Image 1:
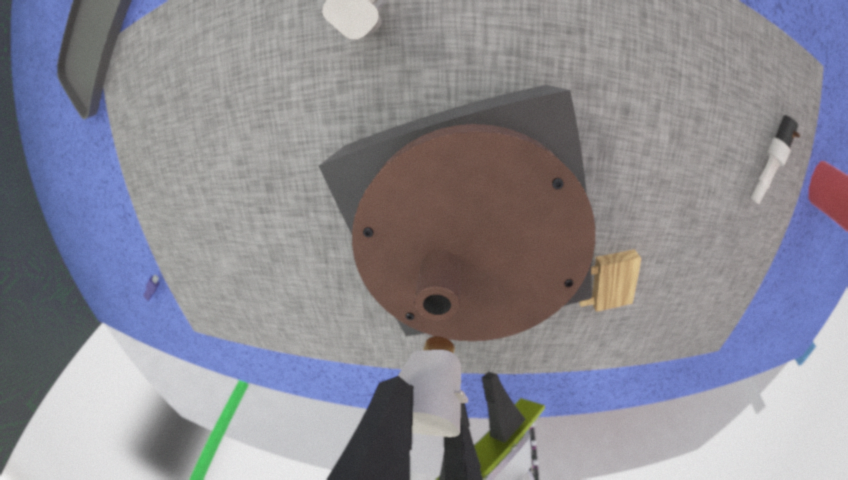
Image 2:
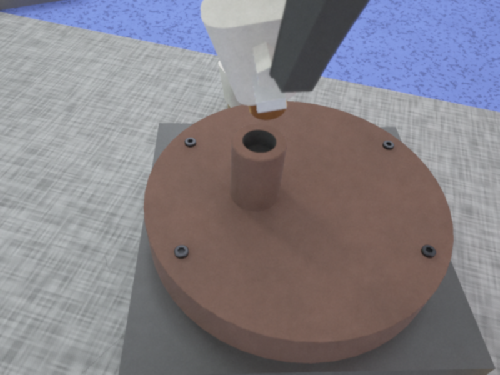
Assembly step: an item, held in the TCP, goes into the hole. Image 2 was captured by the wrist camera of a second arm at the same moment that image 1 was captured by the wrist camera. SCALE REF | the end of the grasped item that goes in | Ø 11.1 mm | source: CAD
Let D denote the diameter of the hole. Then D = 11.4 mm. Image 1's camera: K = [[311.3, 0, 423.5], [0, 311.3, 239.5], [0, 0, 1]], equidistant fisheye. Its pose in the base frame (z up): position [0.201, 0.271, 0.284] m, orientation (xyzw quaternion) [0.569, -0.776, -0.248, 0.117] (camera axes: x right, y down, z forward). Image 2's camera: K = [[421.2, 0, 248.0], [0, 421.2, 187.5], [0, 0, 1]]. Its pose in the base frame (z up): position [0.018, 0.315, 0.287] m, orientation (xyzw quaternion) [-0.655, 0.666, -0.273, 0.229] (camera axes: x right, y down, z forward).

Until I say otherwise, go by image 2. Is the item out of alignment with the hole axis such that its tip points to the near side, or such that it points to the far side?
far side
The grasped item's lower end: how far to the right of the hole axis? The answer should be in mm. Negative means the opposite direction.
1.7
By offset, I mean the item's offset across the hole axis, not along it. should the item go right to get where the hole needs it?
no
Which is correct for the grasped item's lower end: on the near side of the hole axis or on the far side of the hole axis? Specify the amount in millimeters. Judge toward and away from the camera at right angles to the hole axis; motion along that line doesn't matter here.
near side, 4.5 mm
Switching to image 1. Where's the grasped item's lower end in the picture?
[440, 345]
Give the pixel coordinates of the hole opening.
[436, 305]
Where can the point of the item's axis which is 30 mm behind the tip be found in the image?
[418, 418]
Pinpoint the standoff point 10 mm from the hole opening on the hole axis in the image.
[435, 323]
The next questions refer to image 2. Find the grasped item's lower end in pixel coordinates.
[268, 108]
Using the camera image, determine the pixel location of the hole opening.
[259, 141]
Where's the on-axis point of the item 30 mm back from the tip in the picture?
[256, 10]
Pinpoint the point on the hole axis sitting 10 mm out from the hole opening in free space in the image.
[261, 117]
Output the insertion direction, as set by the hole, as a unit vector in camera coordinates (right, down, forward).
[-0.05, 0.66, 0.75]
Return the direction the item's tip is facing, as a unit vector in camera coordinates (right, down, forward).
[0.13, 0.63, 0.76]
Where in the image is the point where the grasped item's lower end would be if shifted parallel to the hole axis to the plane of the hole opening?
[263, 150]
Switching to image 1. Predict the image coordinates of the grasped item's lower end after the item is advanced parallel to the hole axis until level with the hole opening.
[442, 312]
